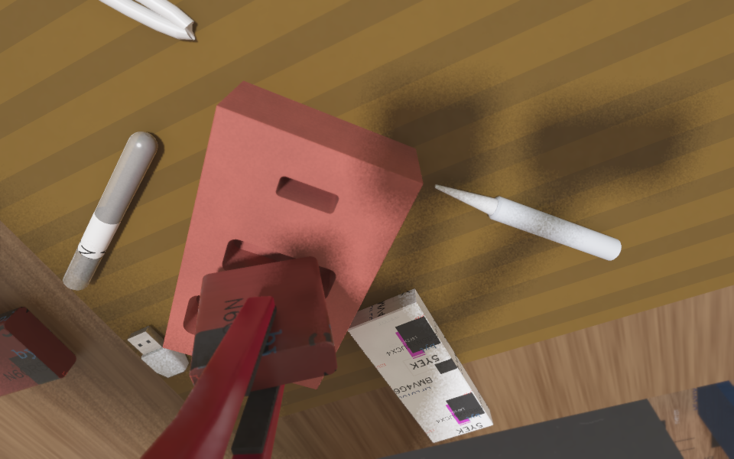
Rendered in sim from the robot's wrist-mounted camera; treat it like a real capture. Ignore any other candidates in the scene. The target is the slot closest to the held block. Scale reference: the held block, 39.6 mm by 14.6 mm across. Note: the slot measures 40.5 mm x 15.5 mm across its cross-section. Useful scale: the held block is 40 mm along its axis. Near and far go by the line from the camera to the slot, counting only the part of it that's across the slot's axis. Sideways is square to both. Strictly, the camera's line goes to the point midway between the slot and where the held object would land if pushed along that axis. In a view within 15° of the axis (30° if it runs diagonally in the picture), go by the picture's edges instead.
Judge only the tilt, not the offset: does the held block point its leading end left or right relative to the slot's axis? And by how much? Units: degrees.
Left, 13 deg

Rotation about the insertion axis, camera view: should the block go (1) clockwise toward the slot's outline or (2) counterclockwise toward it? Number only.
1

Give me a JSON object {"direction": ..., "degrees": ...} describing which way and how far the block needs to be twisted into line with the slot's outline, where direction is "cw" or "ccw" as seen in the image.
{"direction": "cw", "degrees": 25}
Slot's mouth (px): (279, 271)
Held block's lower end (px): (263, 280)
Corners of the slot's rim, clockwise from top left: (229, 236), (338, 272), (324, 302), (220, 269)
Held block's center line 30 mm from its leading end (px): (265, 345)
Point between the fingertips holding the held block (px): (269, 333)
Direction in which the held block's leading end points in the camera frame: [-0.22, -0.55, 0.81]
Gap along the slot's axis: 6 mm
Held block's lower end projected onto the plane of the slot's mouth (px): (266, 270)
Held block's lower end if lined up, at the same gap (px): (276, 281)
